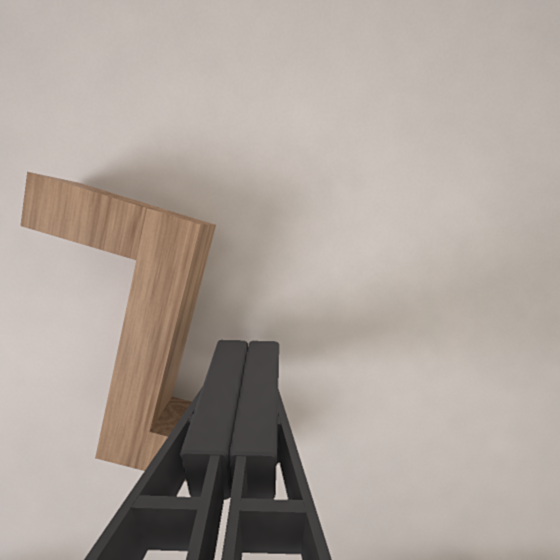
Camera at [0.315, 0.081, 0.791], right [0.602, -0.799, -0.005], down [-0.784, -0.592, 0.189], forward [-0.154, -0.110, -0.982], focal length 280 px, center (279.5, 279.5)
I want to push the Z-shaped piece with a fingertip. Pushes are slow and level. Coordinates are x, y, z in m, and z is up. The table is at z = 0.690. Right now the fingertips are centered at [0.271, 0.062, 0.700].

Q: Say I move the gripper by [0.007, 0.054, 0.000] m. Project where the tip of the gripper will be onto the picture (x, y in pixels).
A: [126, 250]

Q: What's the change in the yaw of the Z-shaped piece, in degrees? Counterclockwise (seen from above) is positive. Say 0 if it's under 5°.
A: 19

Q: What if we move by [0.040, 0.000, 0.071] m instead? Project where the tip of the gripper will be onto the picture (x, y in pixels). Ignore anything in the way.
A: [449, 411]
